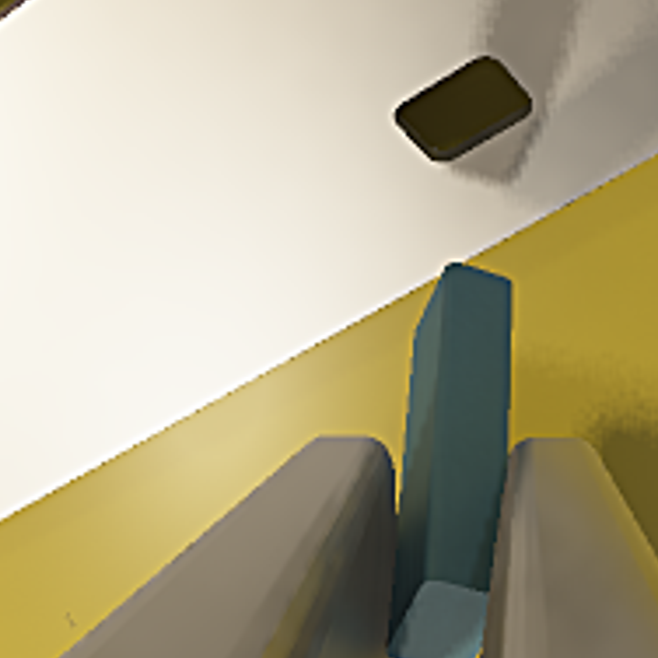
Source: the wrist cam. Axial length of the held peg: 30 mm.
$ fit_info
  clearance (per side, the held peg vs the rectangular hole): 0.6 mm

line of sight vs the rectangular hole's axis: 35 deg

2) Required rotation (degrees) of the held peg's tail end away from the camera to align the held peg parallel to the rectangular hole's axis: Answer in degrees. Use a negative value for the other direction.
+2

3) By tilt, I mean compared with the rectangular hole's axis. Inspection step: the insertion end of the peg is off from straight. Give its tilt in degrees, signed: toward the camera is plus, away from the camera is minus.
-2°
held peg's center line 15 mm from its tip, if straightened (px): [461, 462]

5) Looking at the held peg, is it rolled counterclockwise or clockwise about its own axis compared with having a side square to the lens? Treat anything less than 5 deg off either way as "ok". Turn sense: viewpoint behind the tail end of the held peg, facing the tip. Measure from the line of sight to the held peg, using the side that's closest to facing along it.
clockwise

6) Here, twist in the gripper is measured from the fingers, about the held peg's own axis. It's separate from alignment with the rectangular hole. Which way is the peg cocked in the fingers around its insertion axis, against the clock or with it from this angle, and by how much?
With the clock, 23°

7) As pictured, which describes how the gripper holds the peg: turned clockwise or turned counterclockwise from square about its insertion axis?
It's held turned clockwise from square.

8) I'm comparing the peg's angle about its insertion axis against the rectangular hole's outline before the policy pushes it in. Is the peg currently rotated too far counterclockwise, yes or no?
Yes.
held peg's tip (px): [462, 310]
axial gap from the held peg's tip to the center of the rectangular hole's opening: 8 mm
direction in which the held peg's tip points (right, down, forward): [-0.02, -0.59, 0.81]
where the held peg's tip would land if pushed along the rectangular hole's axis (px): [463, 236]
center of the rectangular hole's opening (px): [463, 110]

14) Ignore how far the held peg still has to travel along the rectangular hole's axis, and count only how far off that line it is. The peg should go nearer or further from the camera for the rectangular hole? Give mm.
Nearer, 12 mm.

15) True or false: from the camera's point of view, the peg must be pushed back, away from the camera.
False
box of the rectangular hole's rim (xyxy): [385, 49, 541, 169]
